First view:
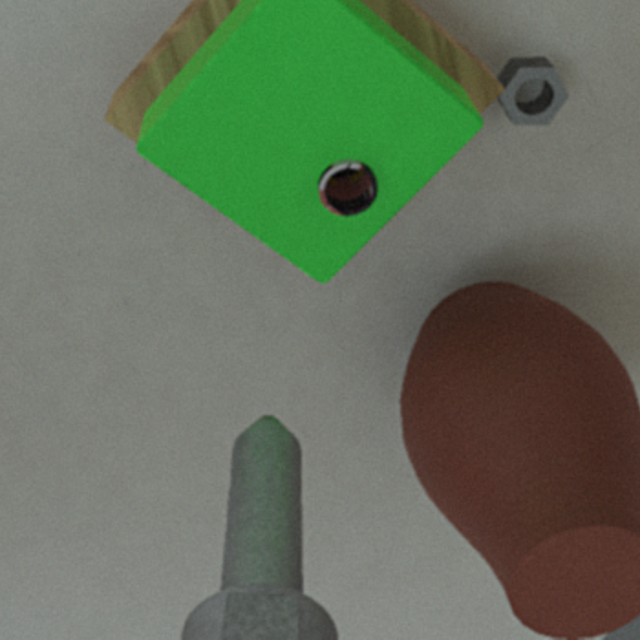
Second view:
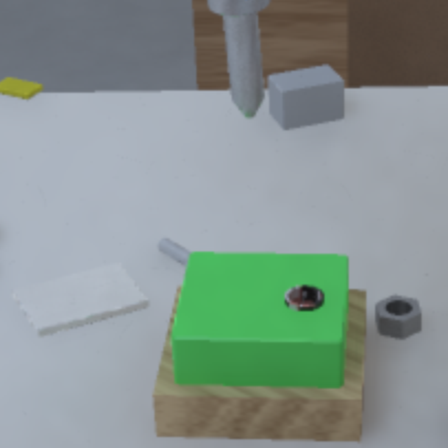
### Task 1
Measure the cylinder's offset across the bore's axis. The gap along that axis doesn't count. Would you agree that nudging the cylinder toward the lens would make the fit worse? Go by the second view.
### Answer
Yes
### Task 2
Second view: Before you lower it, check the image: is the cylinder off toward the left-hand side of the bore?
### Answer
Yes
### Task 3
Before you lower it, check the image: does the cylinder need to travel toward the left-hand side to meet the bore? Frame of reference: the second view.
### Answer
No
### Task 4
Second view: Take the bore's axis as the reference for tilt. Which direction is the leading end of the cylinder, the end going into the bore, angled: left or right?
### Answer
right
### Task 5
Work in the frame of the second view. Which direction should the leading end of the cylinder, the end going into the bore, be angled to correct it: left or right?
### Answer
left
